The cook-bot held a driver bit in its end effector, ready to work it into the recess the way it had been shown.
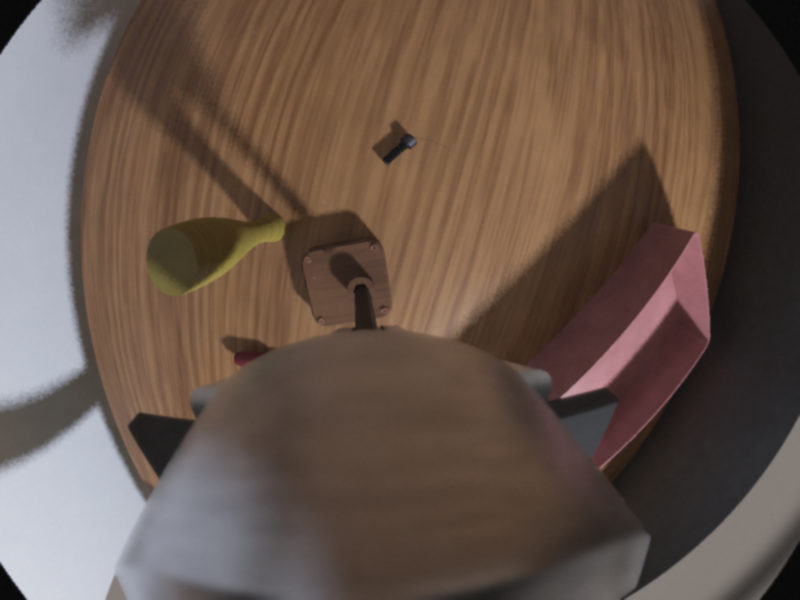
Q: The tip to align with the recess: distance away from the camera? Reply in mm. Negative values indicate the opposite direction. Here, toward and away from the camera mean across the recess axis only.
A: +1.1

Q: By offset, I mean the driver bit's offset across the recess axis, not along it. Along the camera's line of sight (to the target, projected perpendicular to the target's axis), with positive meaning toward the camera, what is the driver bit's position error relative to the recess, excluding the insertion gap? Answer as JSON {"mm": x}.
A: {"mm": 1.1}

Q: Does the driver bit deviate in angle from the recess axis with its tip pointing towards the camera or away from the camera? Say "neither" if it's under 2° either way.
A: neither

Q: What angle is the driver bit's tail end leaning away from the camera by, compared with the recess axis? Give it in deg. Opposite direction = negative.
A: -1

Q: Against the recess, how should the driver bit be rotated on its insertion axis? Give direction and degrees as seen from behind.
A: Anticlockwise 7°

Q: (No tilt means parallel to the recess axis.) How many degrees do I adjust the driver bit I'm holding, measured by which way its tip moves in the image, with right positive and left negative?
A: 2°

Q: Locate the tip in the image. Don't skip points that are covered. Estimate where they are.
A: (362, 293)

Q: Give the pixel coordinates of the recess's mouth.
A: (361, 290)

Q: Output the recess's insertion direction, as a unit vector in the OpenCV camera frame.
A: [-0.10, -0.35, 0.93]

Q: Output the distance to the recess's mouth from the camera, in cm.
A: 16.8 cm

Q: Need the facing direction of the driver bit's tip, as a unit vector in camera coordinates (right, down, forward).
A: [-0.13, -0.33, 0.94]

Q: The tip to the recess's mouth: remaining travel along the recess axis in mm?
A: 8.3 mm
